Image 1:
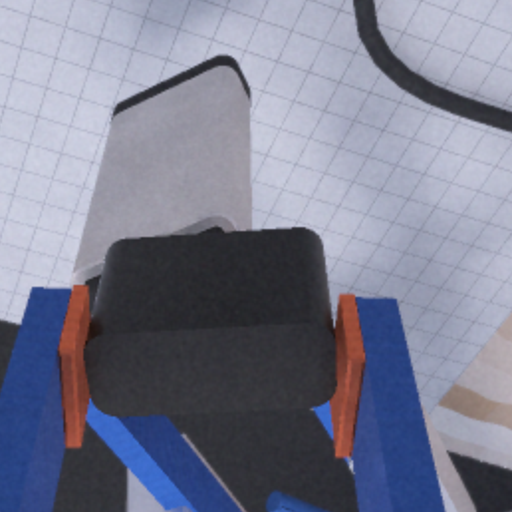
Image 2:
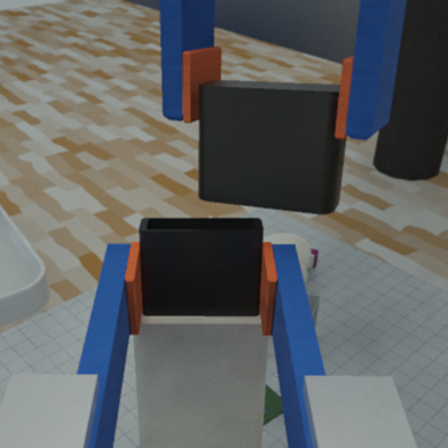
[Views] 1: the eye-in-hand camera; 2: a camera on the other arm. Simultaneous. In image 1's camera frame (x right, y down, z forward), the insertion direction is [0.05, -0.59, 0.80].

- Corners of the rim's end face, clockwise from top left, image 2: [141, 217], [260, 217], [264, 230], [138, 230]
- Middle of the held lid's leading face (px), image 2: [267, 200]
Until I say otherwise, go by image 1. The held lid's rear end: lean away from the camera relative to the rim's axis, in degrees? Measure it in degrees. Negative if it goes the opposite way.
-1
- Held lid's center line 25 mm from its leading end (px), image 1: [211, 353]
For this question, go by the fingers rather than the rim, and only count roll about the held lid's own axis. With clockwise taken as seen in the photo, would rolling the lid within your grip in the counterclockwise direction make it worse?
Yes
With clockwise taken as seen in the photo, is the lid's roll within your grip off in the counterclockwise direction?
Yes
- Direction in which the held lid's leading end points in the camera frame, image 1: [0.05, -0.57, 0.82]
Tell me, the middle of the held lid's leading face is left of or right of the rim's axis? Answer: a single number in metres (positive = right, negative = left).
0.010
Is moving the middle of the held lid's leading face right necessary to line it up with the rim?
No
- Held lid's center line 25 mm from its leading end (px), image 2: [273, 105]
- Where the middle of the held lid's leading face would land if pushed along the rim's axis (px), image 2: [267, 211]
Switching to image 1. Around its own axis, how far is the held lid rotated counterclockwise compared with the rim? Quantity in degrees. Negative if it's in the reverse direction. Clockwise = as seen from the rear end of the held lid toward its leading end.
-21
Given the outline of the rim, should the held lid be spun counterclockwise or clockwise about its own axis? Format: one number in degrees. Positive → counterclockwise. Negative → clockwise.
21
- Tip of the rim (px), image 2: [201, 223]
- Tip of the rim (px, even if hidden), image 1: [151, 342]
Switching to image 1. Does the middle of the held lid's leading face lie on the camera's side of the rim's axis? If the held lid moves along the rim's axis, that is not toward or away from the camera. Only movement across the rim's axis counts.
Yes
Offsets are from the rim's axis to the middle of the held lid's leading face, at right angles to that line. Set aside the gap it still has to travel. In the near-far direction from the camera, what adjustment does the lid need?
Move it farther from the camera.
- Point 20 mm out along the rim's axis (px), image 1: [143, 410]
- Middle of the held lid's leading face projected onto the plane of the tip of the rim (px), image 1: [215, 262]
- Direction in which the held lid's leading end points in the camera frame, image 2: [0.00, 0.90, 0.43]
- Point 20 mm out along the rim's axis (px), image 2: [201, 146]
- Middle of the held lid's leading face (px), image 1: [215, 271]
